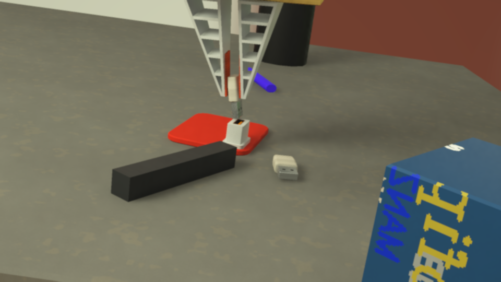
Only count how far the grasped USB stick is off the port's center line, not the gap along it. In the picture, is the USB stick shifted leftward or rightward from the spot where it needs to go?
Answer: It's shifted leftward.
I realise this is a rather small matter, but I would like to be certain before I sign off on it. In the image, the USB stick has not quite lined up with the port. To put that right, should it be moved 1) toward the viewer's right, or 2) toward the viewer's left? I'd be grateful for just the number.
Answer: 1
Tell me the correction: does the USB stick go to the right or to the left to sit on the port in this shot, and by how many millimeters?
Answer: To the right, 1.4 millimeters
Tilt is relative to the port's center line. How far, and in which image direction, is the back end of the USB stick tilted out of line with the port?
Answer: 12° to the left
